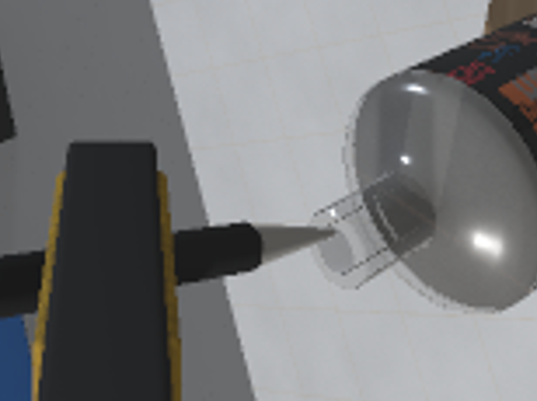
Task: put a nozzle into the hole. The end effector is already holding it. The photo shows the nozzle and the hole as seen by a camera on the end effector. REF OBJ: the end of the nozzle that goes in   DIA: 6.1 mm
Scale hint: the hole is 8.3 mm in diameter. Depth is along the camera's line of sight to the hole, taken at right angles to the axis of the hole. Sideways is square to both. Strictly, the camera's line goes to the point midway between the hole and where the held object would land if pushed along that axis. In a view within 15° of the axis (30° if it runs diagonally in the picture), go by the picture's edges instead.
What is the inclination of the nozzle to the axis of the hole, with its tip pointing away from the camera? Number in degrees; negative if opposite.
+10
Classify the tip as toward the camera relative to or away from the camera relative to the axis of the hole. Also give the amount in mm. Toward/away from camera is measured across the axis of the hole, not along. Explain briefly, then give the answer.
Tip at (333, 232), hole at (335, 250)
Gap along the axis ≈ 13.3 mm
Pushed straight in, it lands at (379, 205)
Its miss has a component of 59.9 px toward the camera
Scale that way ≈ 3.91 px/mm
Offset = 59.9 / 3.91 = 15.3 mm
Answer: 15.3 mm toward
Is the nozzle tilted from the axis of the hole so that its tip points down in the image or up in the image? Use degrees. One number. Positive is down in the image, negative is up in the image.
+10
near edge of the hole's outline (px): (349, 242)
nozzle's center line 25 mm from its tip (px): (236, 248)
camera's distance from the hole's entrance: 22.0 cm
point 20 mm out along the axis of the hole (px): (263, 292)
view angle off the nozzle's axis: 37°
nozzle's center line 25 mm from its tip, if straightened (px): (231, 290)
